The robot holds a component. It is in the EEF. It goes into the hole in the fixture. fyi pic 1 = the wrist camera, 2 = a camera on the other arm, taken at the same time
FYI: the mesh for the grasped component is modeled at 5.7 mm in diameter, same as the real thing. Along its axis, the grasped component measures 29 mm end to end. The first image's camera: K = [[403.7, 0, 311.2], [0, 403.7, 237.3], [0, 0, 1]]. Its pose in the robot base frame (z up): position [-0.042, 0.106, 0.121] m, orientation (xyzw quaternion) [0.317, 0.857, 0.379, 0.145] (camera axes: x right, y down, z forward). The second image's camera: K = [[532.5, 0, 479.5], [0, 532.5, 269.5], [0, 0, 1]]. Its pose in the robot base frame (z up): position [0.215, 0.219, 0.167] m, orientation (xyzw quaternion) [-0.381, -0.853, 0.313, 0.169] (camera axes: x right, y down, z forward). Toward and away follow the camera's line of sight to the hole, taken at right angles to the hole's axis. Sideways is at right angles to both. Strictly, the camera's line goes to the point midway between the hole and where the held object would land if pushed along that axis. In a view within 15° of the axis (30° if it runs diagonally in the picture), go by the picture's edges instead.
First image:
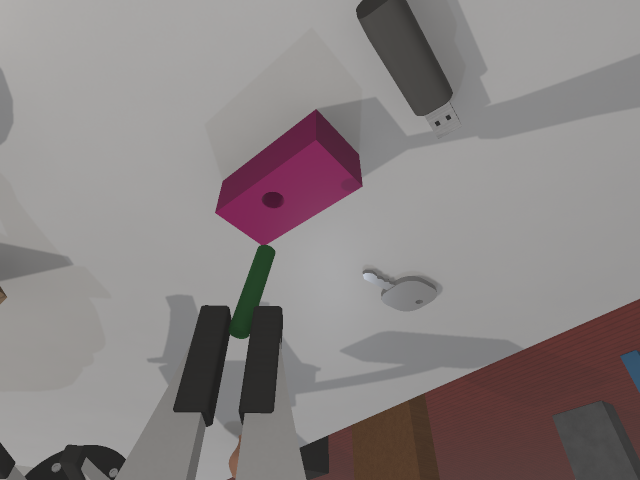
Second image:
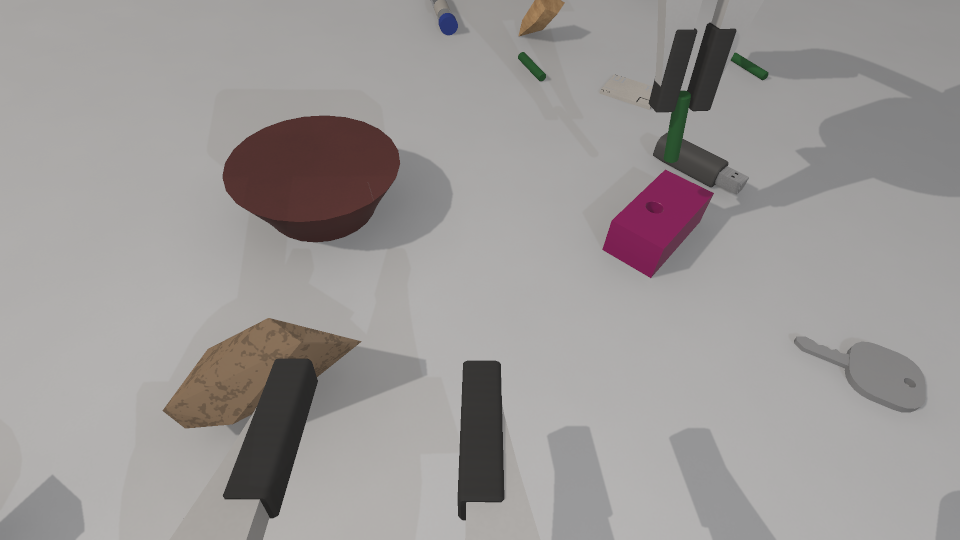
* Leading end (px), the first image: [266, 249]
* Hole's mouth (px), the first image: [273, 200]
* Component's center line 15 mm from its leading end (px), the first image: [253, 289]
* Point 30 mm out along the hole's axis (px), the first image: [265, 268]
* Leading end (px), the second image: [670, 159]
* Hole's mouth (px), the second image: [654, 207]
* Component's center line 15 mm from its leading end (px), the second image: [676, 127]
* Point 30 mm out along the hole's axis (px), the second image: [677, 148]
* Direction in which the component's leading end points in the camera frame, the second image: [0.12, 0.64, 0.76]
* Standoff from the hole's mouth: 23.9 mm
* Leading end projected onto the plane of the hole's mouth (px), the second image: [653, 204]
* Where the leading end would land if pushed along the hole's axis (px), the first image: [272, 196]
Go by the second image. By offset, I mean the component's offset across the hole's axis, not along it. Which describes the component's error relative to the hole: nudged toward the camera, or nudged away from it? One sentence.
It's nudged away from the camera.
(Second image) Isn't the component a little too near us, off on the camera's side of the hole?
No
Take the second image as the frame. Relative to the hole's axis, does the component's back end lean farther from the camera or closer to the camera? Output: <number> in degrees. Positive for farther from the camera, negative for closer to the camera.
-6
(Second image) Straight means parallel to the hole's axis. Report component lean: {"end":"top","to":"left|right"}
{"end":"top","to":"left"}
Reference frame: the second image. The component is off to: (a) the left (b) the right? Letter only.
a
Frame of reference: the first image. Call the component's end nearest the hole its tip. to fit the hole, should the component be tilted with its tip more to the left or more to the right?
left
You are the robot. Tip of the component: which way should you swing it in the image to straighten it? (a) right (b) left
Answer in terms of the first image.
b
